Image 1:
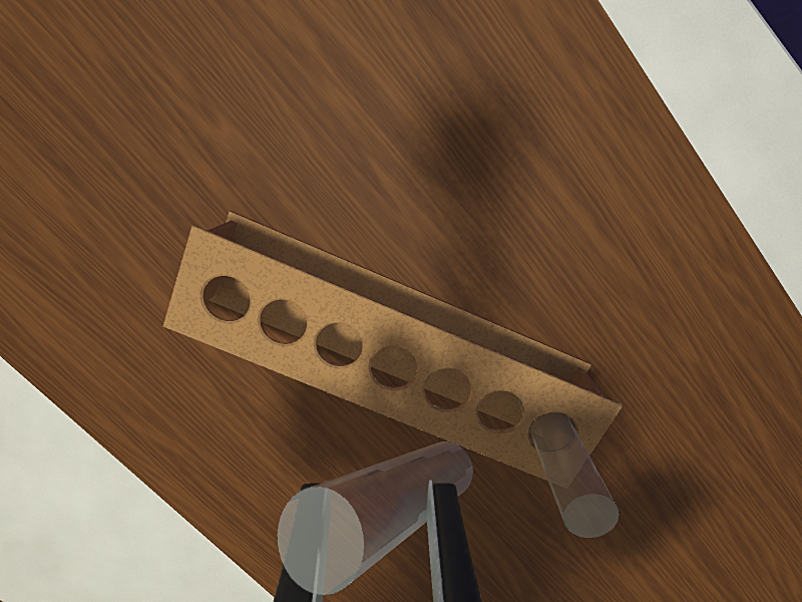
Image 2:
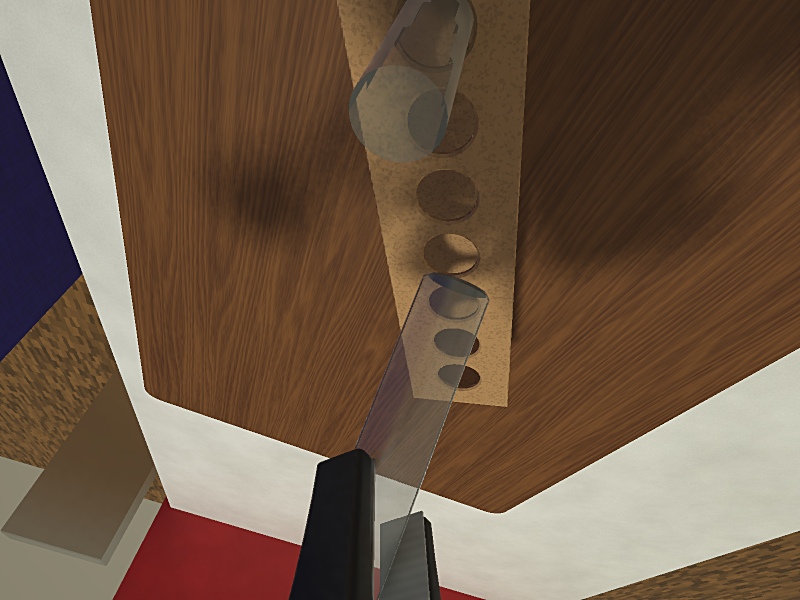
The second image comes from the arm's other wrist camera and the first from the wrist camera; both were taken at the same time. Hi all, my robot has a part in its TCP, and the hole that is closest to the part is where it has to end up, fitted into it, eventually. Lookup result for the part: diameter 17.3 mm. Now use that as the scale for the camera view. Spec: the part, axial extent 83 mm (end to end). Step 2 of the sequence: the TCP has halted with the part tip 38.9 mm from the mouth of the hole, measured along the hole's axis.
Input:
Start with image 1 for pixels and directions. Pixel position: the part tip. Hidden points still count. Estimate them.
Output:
(447, 468)
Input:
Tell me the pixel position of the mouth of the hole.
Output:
(447, 390)
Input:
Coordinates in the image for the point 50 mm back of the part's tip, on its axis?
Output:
(390, 500)
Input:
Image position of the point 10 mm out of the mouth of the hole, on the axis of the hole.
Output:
(449, 403)
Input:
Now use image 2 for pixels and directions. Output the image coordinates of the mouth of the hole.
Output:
(445, 198)
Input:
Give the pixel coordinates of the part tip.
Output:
(457, 285)
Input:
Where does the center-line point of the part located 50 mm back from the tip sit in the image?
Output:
(380, 483)
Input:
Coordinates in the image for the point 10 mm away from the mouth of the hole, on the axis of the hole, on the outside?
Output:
(441, 217)
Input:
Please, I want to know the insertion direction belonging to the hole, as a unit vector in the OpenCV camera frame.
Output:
[0.20, -0.71, 0.67]
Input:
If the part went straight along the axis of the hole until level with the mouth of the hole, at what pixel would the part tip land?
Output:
(470, 195)
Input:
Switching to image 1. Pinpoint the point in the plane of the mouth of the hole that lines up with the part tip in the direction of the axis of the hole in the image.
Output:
(442, 406)
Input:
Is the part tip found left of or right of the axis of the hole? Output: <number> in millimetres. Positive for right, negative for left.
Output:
-2.8
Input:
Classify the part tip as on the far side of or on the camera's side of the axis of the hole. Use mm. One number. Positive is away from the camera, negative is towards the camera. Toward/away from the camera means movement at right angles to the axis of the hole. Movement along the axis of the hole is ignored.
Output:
+7.0
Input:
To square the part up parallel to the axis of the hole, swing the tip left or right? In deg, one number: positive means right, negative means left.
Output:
-16
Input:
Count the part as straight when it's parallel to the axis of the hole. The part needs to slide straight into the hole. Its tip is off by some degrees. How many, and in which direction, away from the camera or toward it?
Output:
30 degrees, away from the camera.
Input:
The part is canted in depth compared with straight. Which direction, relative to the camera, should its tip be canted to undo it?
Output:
Toward the camera
